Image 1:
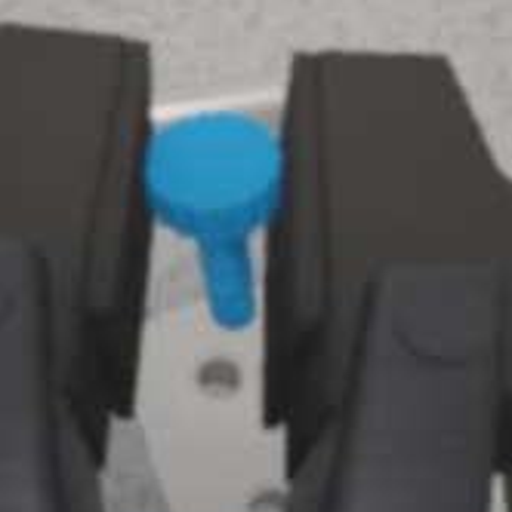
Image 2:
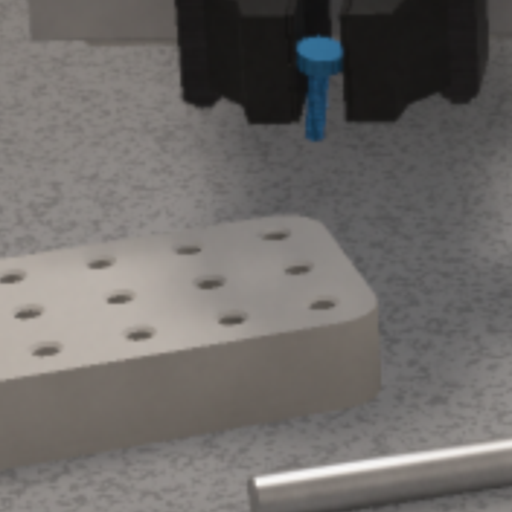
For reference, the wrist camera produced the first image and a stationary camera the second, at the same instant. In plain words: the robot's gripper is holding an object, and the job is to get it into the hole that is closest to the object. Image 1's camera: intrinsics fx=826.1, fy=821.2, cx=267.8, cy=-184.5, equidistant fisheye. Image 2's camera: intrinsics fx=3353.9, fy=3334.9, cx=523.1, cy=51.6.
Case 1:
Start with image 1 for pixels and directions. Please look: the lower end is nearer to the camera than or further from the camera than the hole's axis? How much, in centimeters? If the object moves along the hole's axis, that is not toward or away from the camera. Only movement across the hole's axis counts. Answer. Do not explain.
nearer, 0.53 cm
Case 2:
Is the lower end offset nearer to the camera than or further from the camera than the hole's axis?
nearer
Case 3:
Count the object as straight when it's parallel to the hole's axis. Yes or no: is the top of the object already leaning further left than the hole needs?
yes
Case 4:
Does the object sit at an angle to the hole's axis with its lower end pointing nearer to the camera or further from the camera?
nearer
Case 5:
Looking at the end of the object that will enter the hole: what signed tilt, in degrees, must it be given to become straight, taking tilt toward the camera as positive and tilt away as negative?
-9°
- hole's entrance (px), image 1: (219, 375)
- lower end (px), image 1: (233, 312)
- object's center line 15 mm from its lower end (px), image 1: (218, 205)
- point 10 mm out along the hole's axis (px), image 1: (223, 349)
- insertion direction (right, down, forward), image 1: [-0.08, 0.84, 0.54]
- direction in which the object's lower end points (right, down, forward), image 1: [0.05, 0.92, 0.40]
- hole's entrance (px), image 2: (321, 302)
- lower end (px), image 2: (314, 136)
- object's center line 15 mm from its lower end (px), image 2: (319, 71)
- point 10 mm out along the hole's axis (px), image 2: (319, 256)
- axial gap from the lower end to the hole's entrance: 3.38 cm
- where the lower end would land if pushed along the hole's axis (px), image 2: (323, 291)
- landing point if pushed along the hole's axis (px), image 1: (219, 414)
